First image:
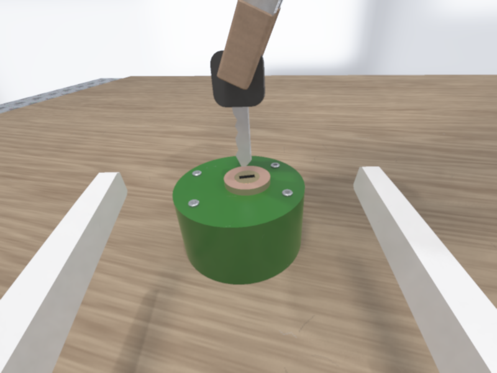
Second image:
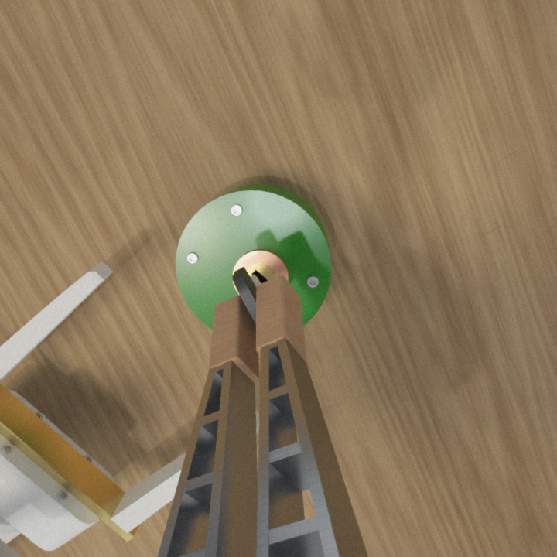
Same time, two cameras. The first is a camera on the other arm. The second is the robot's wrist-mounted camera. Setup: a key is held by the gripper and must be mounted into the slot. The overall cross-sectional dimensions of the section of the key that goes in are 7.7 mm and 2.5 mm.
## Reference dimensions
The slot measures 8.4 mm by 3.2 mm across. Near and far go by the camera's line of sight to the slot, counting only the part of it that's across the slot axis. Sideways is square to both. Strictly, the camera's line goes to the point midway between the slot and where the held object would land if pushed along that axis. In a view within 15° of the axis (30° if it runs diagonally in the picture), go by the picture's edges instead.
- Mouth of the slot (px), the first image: [247, 176]
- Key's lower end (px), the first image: [244, 165]
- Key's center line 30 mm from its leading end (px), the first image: [239, 105]
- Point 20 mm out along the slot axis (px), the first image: [244, 141]
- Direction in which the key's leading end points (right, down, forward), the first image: [0.06, 0.91, 0.42]
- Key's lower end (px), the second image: [256, 281]
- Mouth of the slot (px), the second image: [260, 278]
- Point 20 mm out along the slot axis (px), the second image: [255, 290]
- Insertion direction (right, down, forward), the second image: [0.07, -0.25, 0.96]
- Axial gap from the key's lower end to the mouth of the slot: 7.0 mm
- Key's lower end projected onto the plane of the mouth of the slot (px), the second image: [257, 277]
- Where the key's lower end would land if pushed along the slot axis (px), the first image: [245, 177]

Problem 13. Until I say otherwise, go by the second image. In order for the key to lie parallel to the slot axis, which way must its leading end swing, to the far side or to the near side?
Near side

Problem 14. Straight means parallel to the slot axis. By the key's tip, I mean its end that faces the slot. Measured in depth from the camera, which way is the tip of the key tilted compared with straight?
Away from the camera

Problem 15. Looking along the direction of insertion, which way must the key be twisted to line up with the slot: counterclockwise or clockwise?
counterclockwise

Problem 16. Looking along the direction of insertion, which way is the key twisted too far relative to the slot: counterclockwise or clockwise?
clockwise

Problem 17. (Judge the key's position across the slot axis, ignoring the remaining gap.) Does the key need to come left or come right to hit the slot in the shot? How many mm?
Right, 1.2 mm

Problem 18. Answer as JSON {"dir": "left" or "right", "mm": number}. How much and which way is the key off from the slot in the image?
{"dir": "left", "mm": 1.2}
